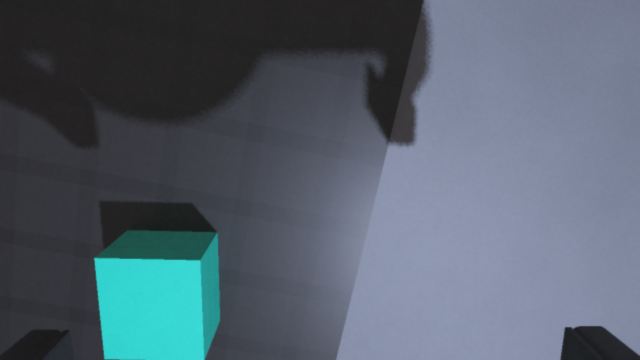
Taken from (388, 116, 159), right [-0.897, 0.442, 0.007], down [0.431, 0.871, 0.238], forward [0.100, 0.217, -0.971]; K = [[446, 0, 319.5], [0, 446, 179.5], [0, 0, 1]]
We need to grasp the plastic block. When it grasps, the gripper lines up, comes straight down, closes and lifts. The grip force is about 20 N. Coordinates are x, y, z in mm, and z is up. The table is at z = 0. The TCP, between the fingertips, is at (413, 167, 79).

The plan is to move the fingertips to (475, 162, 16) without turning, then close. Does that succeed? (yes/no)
yes

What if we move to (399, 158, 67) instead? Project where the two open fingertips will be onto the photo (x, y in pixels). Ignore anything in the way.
(137, 265) and (578, 263)
